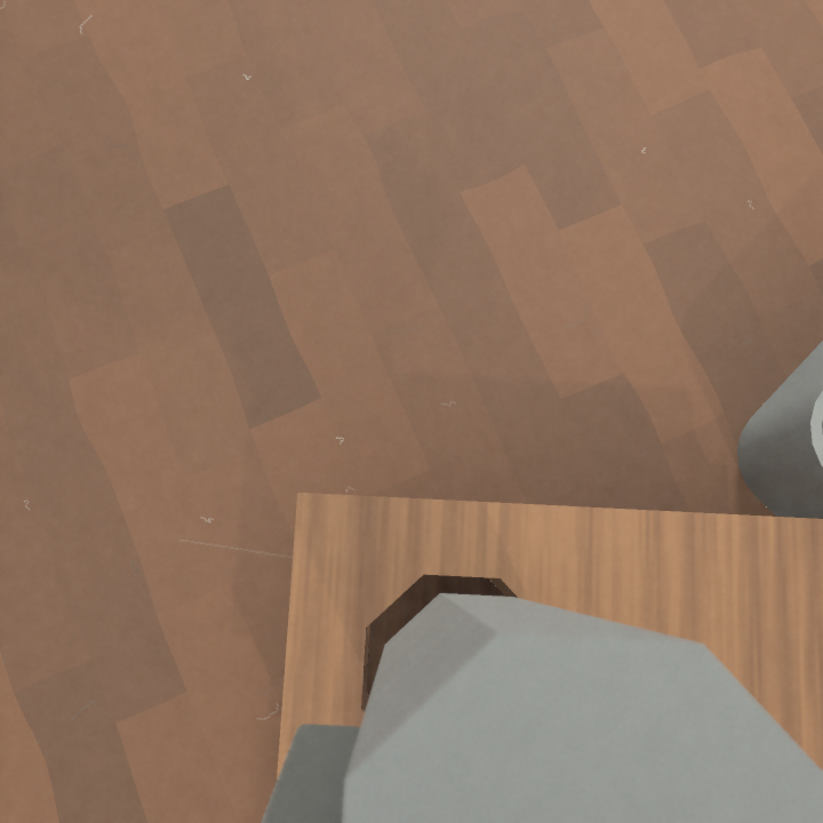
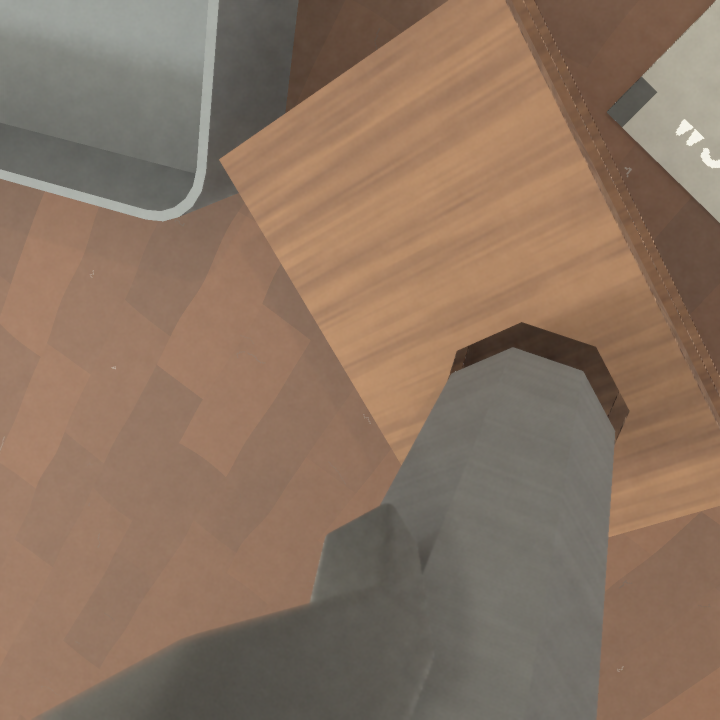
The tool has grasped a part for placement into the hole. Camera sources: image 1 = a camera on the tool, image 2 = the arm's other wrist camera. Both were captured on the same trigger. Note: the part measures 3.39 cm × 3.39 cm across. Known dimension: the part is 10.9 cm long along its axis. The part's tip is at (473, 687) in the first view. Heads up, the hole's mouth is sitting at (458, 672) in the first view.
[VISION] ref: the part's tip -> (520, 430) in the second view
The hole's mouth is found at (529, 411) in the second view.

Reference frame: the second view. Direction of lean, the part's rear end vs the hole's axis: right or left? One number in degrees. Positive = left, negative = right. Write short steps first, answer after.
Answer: Tip at (520, 430)
50 mm back along its center line: (474, 587)
If it were straight, that would be at (472, 585)
The difference has a component of 1.9 px right
At about 6.97 px/mm, that's 1.9 / 6.97 = 0.3 mm
Its rear end leans asin(0.3 / 50) = 0° that way
Answer: 0

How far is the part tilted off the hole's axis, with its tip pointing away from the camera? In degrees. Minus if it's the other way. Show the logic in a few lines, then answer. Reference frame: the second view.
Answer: If it were straight, the part would be seen about 28° from end-on
It's seen about 29° from end-on
Its rear end leans 29 - 28 = 1° away from the camera, so its tip points toward the camera
Answer: -1

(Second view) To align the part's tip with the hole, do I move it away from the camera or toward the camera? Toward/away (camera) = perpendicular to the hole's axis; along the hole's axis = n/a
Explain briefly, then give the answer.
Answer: Tip at (520, 430), hole at (529, 411)
Gap along the axis ≈ 13.7 mm
Pushed straight in, it lands at (529, 402)
Its miss has a component of 8.5 px toward the camera
Scale that way ≈ 4.06 px/mm
Offset = 8.5 / 4.06 = 2.1 mm
Answer: Away

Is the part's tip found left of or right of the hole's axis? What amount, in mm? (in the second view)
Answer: 0.6 mm left
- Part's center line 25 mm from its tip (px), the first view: (485, 707)
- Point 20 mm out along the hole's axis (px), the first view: (465, 685)
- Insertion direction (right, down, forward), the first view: [-0.01, 0.18, 0.98]
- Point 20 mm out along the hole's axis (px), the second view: (516, 454)
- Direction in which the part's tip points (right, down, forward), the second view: [0.32, -0.38, 0.87]
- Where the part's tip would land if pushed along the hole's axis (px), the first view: (467, 678)

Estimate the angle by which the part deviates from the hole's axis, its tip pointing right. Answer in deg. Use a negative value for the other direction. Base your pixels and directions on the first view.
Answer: 0

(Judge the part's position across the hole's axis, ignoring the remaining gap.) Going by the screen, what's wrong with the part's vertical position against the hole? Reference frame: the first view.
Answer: It's low

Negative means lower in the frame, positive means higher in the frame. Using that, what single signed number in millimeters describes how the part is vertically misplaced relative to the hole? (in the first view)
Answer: -1.1 mm
